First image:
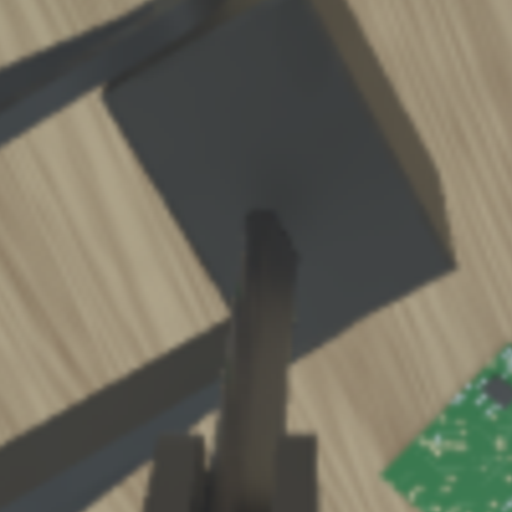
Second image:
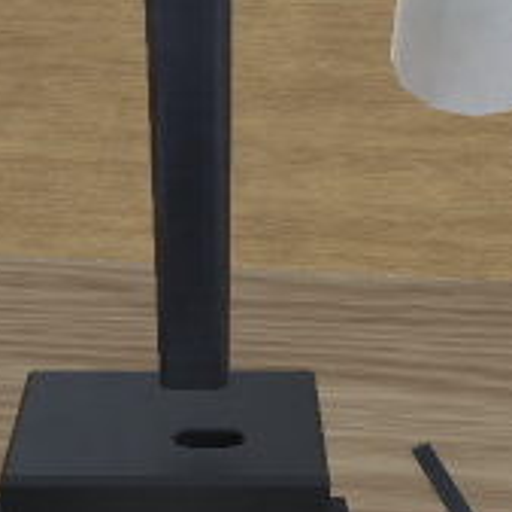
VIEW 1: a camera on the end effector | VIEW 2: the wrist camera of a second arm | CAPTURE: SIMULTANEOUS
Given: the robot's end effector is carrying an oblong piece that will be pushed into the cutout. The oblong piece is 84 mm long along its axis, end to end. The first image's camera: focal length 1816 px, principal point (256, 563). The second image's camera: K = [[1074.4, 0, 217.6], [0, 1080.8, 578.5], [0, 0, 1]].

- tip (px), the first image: (271, 242)
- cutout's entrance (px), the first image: (271, 241)
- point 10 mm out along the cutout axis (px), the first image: (268, 270)
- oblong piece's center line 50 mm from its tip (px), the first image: (251, 428)
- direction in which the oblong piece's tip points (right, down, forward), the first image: [0.04, -0.47, 0.88]
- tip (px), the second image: (194, 382)
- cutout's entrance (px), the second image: (208, 437)
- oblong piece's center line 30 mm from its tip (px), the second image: (189, 95)
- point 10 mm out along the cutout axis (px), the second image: (208, 358)
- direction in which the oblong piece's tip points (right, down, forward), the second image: [0.00, 0.77, 0.64]
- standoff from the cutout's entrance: 6.4 mm
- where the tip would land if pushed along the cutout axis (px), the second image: (195, 432)
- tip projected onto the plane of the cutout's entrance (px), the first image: (273, 224)

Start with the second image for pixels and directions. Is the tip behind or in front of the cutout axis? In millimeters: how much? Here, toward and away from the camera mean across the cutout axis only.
behind, 1.2 mm

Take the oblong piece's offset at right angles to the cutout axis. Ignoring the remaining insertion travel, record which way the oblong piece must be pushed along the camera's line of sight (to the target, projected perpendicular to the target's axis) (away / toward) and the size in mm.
Toward, 1.2 mm

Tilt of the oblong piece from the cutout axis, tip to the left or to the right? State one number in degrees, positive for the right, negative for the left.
0
